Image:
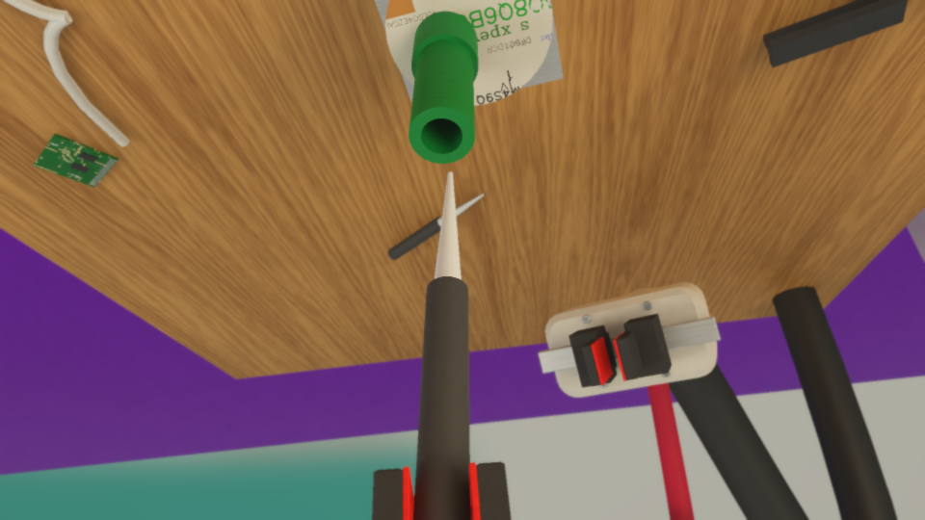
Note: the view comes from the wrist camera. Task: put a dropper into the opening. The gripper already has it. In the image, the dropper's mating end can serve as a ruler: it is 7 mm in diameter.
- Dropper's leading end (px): (450, 173)
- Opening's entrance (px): (441, 136)
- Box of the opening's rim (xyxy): [421, 118, 462, 153]
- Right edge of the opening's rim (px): (462, 137)
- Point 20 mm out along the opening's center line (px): (440, 173)
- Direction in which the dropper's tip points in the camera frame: [0.00, -0.70, 0.71]
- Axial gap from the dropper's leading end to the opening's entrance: 21.5 mm
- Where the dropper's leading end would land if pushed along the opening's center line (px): (451, 134)
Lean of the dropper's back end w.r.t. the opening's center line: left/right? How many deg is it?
0°
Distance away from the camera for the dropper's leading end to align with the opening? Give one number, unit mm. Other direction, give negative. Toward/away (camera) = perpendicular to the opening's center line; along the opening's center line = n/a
1.1
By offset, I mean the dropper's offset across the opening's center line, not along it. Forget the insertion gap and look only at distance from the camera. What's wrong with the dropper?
Too close to the camera.
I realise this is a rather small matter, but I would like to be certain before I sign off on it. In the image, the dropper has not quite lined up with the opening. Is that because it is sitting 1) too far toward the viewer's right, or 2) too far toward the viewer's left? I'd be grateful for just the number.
1
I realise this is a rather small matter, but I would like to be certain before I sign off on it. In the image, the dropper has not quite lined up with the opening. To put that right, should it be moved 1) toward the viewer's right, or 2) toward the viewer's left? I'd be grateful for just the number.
2
